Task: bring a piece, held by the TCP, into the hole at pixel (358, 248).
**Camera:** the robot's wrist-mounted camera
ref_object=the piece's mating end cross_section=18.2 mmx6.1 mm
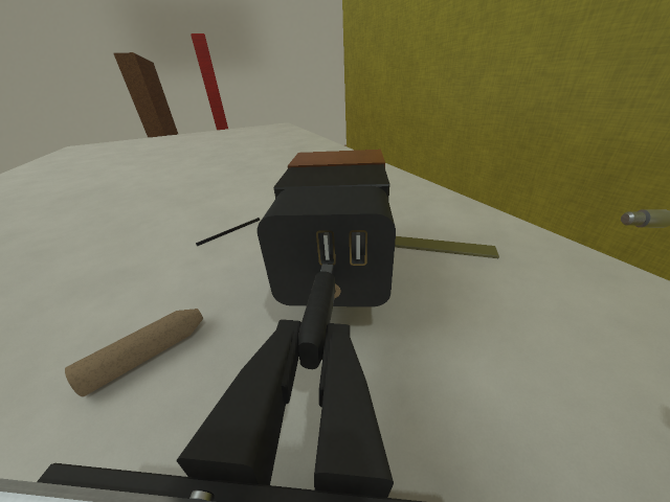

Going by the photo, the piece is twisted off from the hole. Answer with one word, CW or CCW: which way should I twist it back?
CCW
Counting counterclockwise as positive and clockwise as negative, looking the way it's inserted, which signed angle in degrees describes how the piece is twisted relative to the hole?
-4.9°
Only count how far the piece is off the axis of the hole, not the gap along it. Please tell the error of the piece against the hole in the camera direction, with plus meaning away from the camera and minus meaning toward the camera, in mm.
+18.8 mm
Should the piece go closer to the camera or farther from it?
Closer
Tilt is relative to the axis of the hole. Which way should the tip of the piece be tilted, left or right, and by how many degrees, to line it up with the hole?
Left, 3.2 degrees
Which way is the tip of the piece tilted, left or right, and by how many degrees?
Right, 3.2 degrees
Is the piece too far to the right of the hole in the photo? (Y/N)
N
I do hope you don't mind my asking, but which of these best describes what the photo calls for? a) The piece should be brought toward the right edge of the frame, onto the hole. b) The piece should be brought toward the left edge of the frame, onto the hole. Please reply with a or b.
a
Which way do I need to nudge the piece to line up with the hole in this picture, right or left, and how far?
Right, 14.6 mm
